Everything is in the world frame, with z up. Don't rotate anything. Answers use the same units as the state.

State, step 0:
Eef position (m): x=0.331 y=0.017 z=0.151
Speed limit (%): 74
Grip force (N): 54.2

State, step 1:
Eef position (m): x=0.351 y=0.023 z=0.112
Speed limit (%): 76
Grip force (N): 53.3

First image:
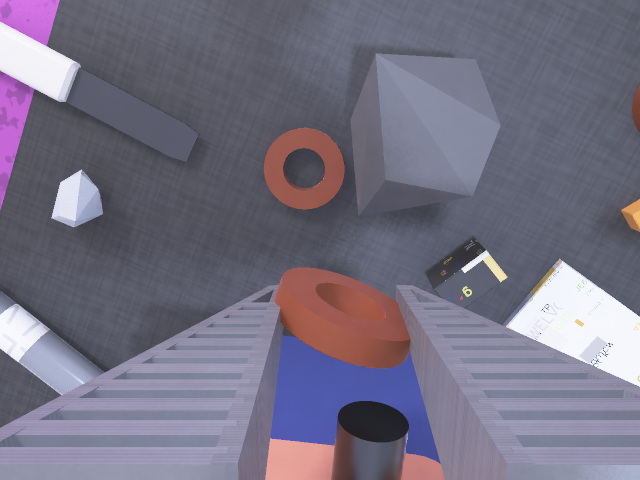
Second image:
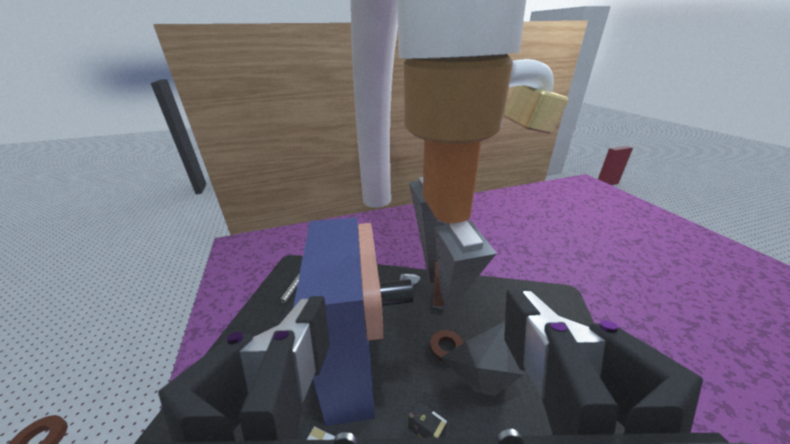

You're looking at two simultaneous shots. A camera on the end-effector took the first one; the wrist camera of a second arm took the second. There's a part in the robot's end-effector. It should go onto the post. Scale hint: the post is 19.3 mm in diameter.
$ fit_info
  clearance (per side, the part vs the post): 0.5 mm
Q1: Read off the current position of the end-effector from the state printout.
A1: x=0.351 y=0.023 z=0.112
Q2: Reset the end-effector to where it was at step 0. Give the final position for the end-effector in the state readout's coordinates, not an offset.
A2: x=0.331 y=0.017 z=0.151
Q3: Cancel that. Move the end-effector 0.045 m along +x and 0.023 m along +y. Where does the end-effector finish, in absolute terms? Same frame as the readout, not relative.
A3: x=0.396 y=0.046 z=0.112
